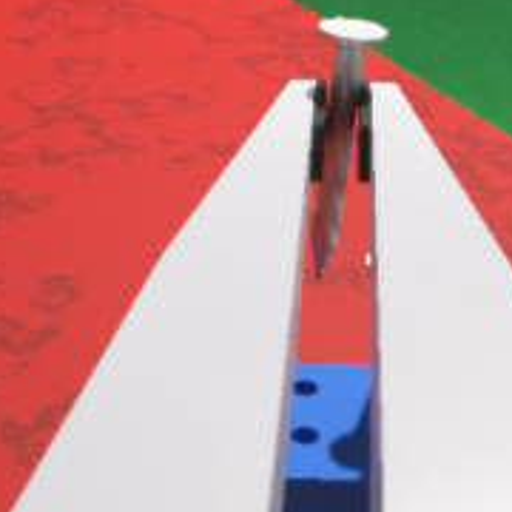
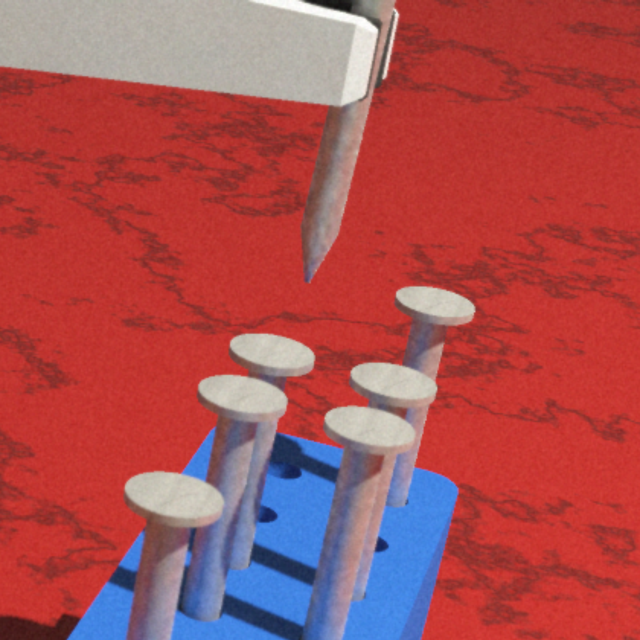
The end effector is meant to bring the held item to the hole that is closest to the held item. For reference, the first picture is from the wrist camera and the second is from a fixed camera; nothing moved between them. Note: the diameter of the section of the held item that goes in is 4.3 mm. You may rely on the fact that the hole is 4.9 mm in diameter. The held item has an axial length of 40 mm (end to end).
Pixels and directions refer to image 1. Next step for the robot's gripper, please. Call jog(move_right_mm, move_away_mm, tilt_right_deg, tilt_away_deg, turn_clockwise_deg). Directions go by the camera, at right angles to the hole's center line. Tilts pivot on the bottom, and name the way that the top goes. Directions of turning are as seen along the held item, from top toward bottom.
jog(-0.6, -0.3, -4, -3, 0)
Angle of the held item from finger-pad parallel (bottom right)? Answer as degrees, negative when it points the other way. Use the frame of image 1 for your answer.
-6
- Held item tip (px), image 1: (318, 279)
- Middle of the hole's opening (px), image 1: (305, 435)
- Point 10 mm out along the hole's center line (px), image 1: (308, 386)
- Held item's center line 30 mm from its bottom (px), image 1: (344, 93)
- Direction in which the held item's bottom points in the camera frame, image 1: [-0.11, 0.96, 0.24]
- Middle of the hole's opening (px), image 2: (257, 513)
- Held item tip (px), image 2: (306, 281)
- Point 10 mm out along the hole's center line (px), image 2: (273, 438)
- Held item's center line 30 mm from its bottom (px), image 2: (367, 28)
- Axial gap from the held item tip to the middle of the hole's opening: 30 mm
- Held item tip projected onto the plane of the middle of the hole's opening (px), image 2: (258, 515)
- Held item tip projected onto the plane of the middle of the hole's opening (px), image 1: (308, 434)
